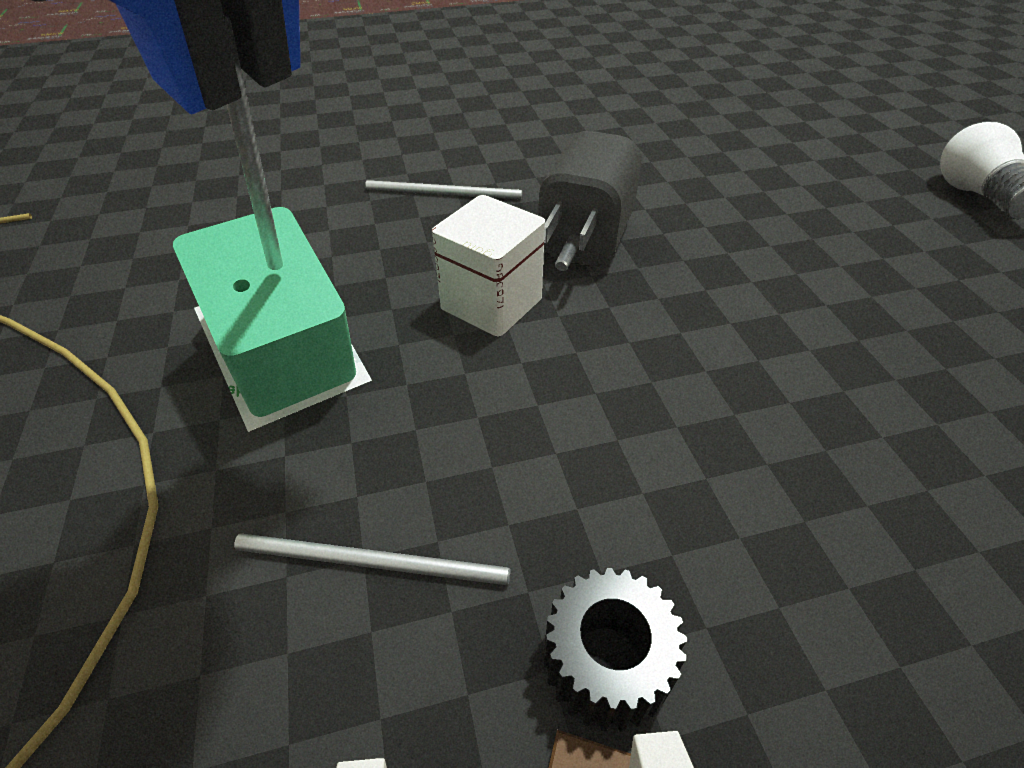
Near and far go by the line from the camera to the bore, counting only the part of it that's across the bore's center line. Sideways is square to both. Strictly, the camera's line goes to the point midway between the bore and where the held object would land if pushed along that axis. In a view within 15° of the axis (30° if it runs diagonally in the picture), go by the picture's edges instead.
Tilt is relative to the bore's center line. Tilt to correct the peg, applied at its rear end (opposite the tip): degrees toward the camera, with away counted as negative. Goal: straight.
-5.1°

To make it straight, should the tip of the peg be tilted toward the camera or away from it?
The tip should be tilted 5.1° toward the camera.

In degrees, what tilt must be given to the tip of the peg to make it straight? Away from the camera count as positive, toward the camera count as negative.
-5.1°

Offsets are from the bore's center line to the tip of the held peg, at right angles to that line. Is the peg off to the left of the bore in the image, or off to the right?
It's off to the right.

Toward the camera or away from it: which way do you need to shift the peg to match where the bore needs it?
Toward

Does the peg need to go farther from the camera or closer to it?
Closer to the camera, by 0.9 mm.

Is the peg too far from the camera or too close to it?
Too far from the camera, by 0.9 mm.

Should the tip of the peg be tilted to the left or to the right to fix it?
The tip should be tilted to the right.
